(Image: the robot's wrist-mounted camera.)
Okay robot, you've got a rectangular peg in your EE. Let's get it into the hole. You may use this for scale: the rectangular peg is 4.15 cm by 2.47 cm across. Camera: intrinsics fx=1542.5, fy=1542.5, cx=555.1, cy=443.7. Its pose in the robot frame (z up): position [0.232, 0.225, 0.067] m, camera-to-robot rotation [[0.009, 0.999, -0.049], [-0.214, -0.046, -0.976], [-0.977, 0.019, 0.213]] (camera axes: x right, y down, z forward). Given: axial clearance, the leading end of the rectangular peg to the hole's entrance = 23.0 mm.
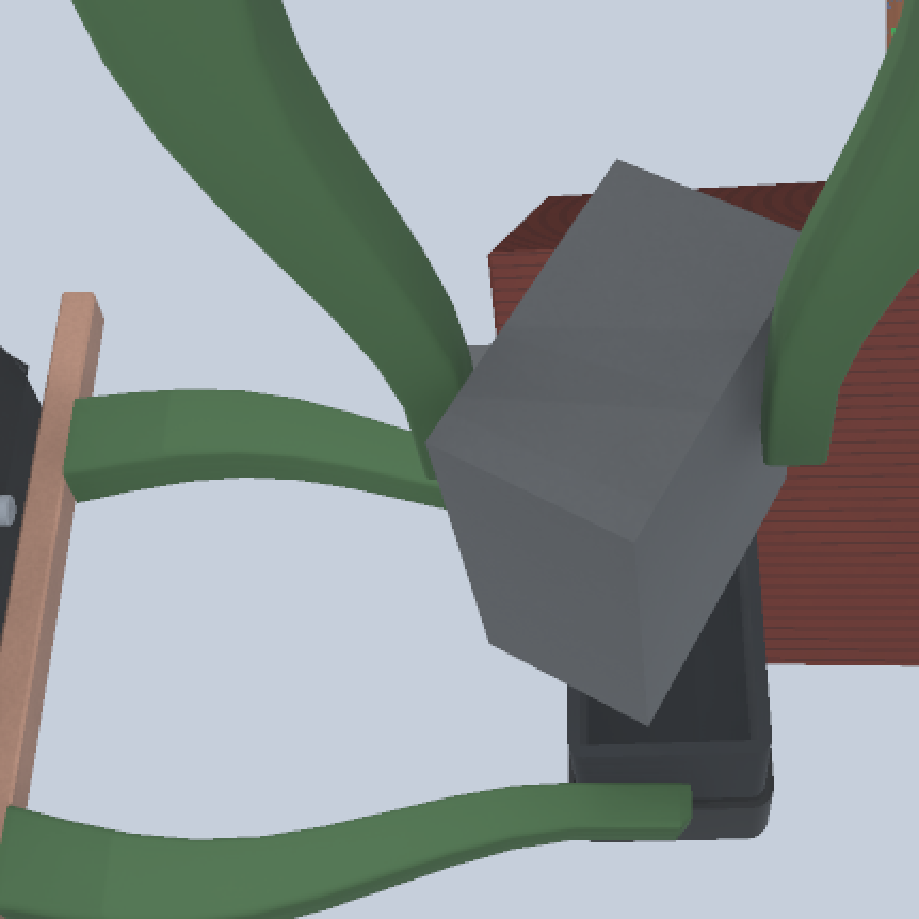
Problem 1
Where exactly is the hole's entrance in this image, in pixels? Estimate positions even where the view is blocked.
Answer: (663, 606)

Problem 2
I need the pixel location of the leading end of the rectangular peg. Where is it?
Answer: (640, 559)

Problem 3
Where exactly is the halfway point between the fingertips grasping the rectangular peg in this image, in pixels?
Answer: (624, 450)

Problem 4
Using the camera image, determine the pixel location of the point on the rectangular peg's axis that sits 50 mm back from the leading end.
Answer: (627, 376)

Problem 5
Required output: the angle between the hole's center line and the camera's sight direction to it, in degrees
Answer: 23°

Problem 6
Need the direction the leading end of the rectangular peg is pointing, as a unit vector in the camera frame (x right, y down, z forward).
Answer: [0.08, 0.47, 0.88]

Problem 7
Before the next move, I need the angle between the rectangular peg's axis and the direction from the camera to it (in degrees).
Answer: 24°

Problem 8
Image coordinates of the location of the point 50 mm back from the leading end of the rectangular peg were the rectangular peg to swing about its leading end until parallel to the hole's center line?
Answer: (629, 374)

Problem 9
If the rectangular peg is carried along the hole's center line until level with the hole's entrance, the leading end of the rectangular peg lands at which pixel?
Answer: (644, 621)

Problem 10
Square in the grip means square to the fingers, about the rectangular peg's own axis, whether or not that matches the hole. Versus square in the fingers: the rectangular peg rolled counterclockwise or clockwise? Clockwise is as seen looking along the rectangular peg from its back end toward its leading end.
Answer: Clockwise

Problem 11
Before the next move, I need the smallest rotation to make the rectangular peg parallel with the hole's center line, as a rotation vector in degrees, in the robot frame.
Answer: [0, 0, 0]

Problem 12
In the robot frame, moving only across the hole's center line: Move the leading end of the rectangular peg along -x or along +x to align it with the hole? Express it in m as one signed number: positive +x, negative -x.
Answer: -0.0023

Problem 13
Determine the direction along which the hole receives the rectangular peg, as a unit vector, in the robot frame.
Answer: [0.44, -0.89, 0.12]

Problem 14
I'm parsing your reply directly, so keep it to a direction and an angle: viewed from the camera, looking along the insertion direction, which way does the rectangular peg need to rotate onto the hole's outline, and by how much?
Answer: counterclockwise 30°

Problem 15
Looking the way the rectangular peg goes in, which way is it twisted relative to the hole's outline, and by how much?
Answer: Clockwise, 30°

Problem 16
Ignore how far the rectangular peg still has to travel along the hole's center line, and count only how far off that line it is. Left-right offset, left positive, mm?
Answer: 3.1 mm

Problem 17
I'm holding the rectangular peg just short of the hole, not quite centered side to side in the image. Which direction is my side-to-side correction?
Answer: Rightward.

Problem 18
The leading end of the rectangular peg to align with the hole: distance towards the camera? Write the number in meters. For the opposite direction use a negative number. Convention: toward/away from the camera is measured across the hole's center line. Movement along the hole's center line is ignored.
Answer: -0.0024

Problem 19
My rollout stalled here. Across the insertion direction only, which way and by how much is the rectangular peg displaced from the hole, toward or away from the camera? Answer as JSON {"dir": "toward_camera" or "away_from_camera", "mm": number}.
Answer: {"dir": "toward_camera", "mm": 2.4}
